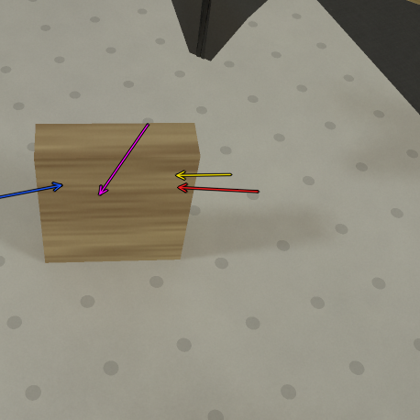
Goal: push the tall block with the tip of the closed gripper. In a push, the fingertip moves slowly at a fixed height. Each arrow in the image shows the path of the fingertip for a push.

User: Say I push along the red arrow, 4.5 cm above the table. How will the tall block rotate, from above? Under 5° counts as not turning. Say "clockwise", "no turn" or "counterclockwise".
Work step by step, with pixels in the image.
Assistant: The push goes from [257, 191] to [178, 187].
In the image, it goes mostly left.
The center of mass is at [114, 197]. Projected to the push's height, it's at [115, 181].
The push's line passes through the center of mass.
Pushing left, through the center of mass, slides it with almost no turn.
Answer: no turn
